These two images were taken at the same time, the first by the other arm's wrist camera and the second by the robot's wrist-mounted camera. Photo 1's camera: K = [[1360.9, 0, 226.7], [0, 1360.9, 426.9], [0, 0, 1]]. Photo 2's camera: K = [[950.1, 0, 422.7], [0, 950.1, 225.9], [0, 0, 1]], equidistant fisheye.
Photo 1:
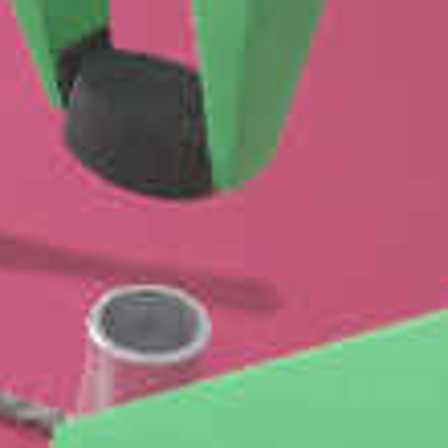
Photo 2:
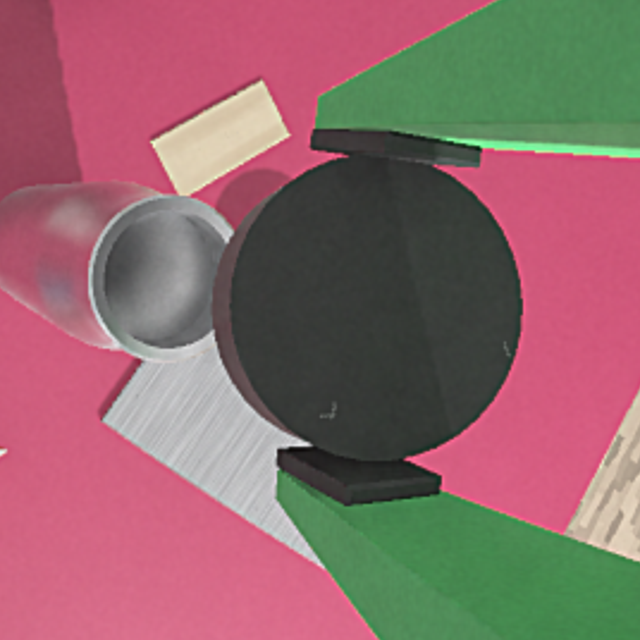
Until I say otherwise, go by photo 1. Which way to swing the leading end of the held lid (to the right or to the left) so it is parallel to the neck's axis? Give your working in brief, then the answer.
Leading end at (143, 154)
10 mm back along its center line: (159, 107)
If it were straight, that would be at (147, 107)
The difference has a component of 12.4 px to the right
At about 5.45 px/mm, that's 12.4 / 5.45 = 2.3 mm
Its rear end leans asin(2.3 / 10) = 13° that way, so its leading end points to the left
Final answer: right

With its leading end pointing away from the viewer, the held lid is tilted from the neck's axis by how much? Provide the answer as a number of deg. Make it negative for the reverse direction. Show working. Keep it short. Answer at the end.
If it were straight, the held lid would be seen about 57° from end-on
It's seen about 63° from end-on
Its rear end leans 63 - 57 = 6° away from the viewer, so its leading end points toward the viewer
Final answer: -6

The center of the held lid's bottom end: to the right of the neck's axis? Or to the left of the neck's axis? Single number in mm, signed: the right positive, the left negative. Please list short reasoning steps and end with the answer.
Leading end at (143, 154), neck at (150, 321)
Gap along the axis ≈ 45.4 mm
Pushed straight on, it lands at (131, 336)
Its miss has a component of 17.8 px to the left
Scale that way ≈ 4.69 px/mm
Offset = 17.8 / 4.69 = 3.8 mm
Final answer: -3.8

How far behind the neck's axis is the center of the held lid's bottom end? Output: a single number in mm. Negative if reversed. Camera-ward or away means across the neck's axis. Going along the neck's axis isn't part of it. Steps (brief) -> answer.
Photo 1: leading end at (143, 154), neck at (150, 321)
Photo 2: leading end at (348, 309), neck at (170, 279)
Let g be the gap along the axis, d the offset away from photo 1's camera, and s the offset to the right in photo 1
s ≈ -3.8 mm
In photo 1 it looks 31.3 mm out along the axis: 0.77 g + 0.64 d + 0.01 s = 31.3
In photo 2 it looks 20.7 mm out along the axis: 0.32 g - 0.62 d - 0.72 s = 20.7
Solving: g = 45.3 mm, d = -5.6 mm
Final answer: -5.6

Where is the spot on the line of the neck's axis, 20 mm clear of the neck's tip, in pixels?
(156, 246)

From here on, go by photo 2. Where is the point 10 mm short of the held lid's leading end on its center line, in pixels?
(375, 306)

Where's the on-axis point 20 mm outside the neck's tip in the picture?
(216, 291)

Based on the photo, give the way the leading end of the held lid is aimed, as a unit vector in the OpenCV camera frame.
[-0.36, 0.11, 0.93]

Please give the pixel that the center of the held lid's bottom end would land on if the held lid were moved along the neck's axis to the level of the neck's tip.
(210, 278)

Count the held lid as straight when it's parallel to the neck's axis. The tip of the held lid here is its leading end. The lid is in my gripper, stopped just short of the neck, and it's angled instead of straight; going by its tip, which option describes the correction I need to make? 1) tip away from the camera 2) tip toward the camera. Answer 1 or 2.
2

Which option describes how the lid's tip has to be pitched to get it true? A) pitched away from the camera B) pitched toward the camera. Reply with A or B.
B
